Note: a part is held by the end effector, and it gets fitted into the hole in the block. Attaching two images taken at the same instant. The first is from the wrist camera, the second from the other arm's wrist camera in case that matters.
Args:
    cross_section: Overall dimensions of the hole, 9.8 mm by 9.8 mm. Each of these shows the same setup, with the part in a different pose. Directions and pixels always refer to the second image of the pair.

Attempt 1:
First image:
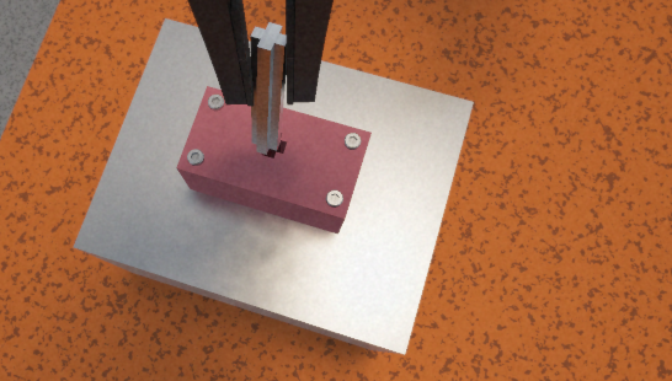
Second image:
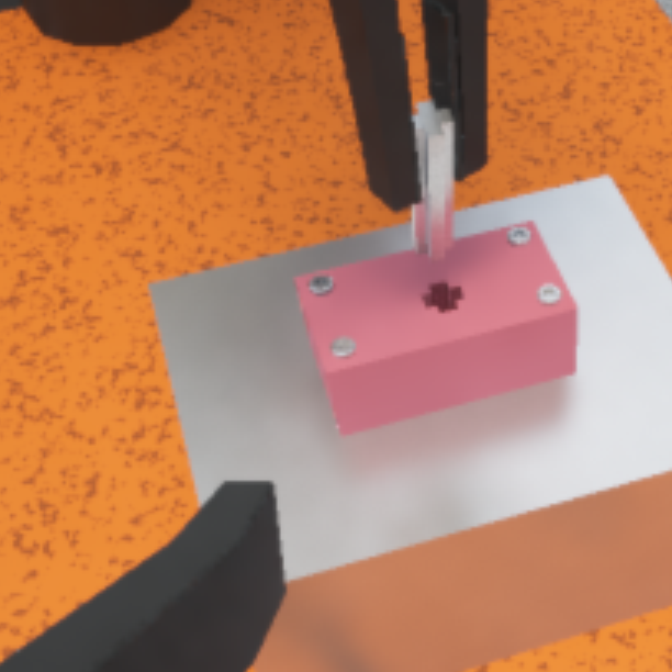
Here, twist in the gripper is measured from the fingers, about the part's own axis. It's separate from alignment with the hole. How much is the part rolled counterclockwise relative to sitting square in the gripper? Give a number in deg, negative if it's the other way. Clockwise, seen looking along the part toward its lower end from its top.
-20

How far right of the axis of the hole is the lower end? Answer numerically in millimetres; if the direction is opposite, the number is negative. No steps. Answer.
-1.2

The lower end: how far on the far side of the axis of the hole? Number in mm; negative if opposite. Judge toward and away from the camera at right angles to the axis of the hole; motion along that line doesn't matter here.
4.8

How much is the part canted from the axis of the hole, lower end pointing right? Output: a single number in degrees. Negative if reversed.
-3

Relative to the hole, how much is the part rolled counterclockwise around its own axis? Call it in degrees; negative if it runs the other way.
-1

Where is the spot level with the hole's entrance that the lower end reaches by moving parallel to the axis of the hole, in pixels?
(436, 283)

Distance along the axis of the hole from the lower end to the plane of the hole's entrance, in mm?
11.7 mm

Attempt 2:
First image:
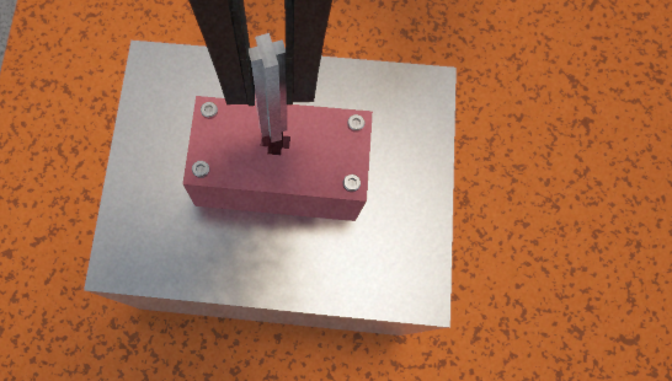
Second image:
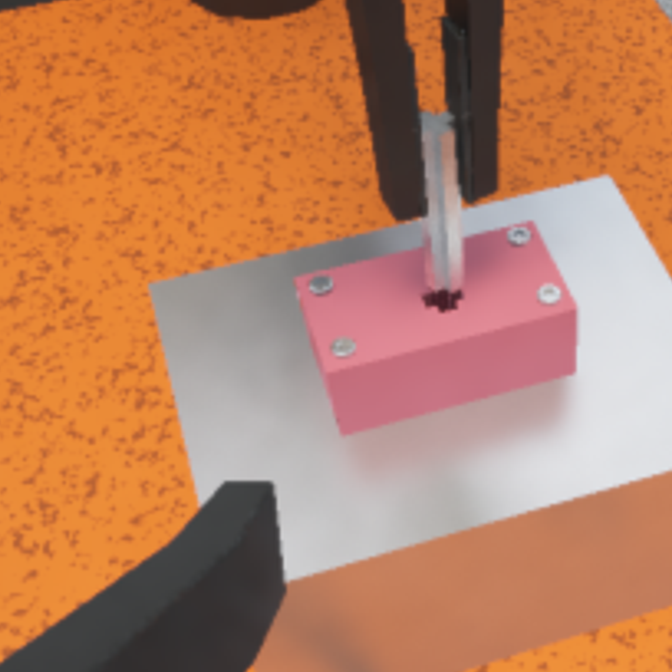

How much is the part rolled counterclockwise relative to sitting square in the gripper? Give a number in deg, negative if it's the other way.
14

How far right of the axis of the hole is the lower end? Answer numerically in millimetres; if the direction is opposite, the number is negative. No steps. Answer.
1.0

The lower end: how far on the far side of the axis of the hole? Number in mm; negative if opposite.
-0.9

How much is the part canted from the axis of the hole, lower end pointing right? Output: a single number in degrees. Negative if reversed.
-1

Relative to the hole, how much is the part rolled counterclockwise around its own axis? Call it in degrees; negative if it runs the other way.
21

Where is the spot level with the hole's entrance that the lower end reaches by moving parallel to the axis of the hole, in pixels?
(447, 299)

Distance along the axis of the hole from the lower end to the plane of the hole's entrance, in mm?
6.1 mm

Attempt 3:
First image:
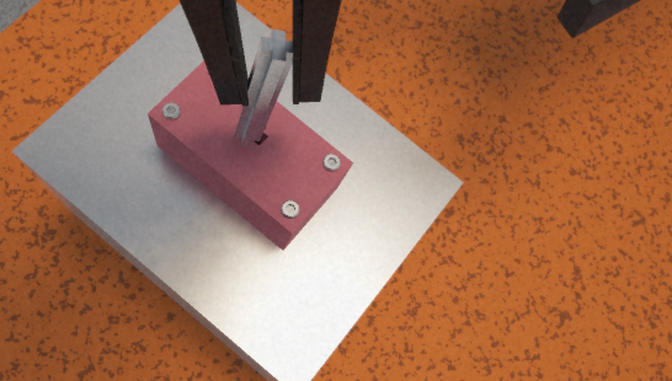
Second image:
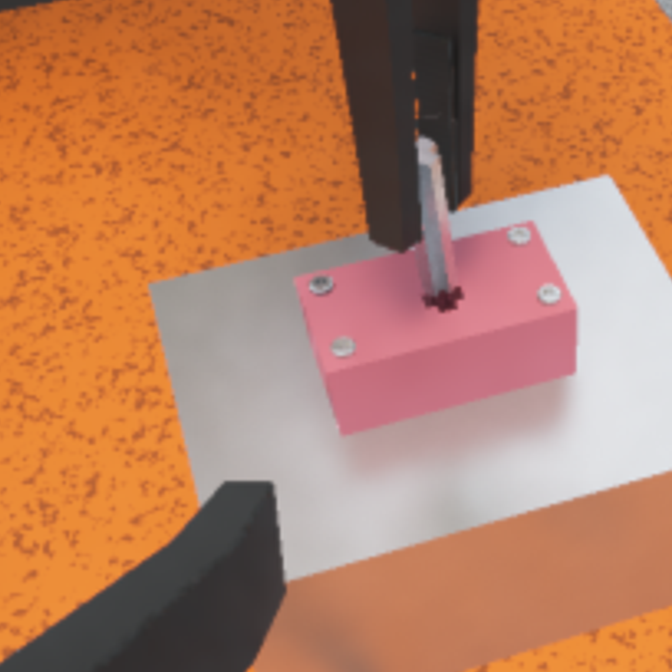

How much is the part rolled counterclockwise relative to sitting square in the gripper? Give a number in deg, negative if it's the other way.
1

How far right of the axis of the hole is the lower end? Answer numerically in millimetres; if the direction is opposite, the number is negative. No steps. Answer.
-0.7

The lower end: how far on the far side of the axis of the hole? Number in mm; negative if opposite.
3.1

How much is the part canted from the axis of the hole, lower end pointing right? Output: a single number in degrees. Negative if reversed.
2

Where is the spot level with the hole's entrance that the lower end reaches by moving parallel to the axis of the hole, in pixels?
(439, 287)

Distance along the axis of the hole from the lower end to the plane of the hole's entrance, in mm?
2.1 mm

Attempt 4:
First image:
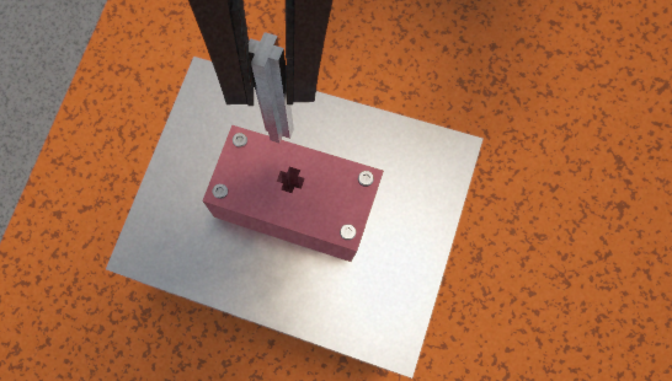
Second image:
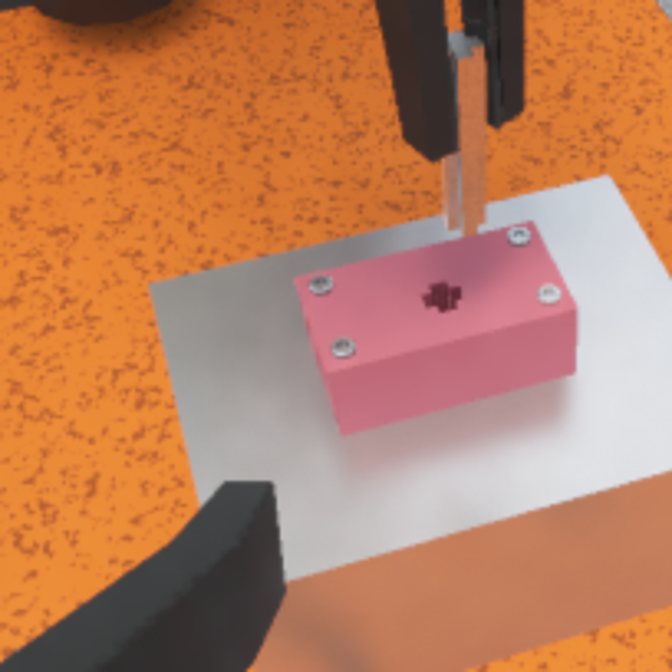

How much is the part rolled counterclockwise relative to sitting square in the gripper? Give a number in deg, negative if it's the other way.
-22

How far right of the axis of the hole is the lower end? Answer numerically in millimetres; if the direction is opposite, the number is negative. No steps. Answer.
6.4

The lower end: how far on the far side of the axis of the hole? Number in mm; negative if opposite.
-4.8

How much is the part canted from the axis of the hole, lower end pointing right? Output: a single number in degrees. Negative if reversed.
-2

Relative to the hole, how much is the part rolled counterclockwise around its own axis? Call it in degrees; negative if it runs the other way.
-2

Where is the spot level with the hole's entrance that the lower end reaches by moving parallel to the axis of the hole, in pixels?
(471, 309)

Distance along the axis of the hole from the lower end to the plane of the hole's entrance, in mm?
25.9 mm

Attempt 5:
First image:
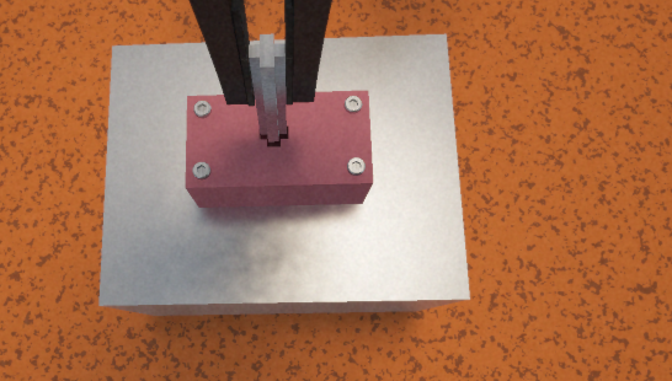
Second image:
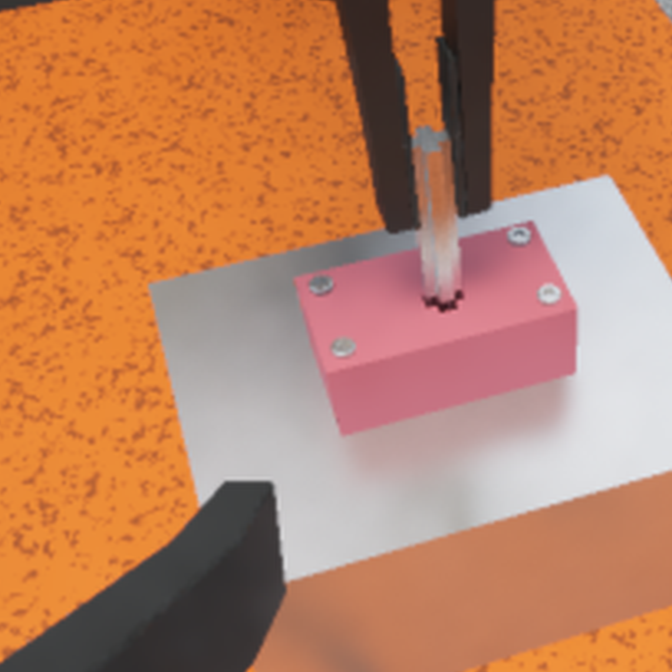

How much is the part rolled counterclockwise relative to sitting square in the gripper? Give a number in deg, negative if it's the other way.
0

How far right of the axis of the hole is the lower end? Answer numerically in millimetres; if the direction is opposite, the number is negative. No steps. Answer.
0.0

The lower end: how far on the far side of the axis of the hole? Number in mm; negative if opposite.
0.0

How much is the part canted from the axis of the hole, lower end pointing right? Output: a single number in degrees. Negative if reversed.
0

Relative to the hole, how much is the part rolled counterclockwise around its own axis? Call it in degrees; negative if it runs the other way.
0

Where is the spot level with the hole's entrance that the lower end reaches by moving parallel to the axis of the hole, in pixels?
(443, 297)

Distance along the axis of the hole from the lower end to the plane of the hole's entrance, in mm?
2.7 mm
